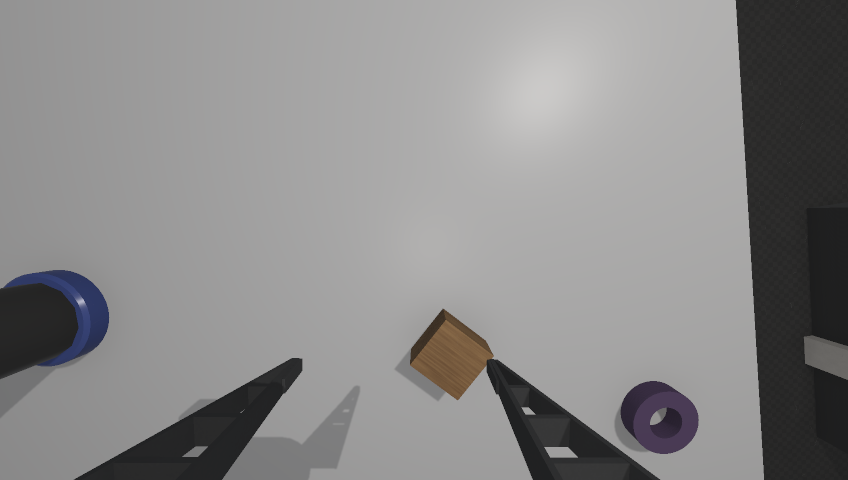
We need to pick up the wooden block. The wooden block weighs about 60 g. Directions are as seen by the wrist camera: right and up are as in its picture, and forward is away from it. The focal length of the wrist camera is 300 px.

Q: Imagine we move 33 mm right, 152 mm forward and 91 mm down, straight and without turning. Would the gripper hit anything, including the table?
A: No.

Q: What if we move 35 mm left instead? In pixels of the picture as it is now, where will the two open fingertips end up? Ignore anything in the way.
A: (219, 364) and (403, 365)

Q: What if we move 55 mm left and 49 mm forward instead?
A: (241, 329) and (374, 330)

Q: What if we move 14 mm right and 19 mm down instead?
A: (336, 410) and (519, 411)

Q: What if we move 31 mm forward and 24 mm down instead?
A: (326, 385) and (474, 386)
